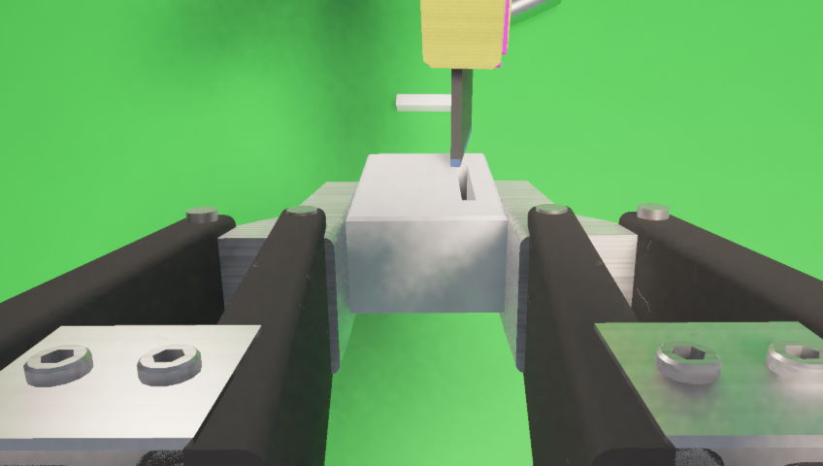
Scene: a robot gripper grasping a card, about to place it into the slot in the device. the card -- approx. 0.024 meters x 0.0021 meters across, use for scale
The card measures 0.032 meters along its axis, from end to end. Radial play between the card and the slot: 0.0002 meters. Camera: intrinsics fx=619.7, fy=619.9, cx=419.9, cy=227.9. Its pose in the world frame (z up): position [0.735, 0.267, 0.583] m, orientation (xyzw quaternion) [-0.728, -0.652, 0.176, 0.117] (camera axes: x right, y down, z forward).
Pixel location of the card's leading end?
(461, 148)

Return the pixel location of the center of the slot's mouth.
(464, 181)

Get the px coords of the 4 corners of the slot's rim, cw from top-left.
(455, 165), (467, 165), (476, 200), (461, 200)

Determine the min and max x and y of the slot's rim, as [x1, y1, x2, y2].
[455, 165, 476, 200]

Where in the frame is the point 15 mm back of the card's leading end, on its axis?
(462, 82)

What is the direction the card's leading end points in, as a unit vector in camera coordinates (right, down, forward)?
[0.01, 0.89, 0.45]

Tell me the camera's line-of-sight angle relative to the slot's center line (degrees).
74°

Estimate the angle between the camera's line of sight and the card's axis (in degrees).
71°

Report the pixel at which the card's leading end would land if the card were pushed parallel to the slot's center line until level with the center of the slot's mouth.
(461, 155)

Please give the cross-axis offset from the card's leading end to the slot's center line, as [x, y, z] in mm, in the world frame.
[14.4, -0.4, 14.7]

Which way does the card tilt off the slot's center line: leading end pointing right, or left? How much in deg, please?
0°

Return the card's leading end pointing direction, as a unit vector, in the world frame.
[0.63, -0.12, -0.77]

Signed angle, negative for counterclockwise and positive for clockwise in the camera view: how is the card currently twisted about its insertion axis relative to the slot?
9°

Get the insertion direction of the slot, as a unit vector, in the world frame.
[0.71, -0.12, -0.70]

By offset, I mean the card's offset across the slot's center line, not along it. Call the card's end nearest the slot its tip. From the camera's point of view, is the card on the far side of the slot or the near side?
The far side

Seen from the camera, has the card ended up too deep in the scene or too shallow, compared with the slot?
Too deep

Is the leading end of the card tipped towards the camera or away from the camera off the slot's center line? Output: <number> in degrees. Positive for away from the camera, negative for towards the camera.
6
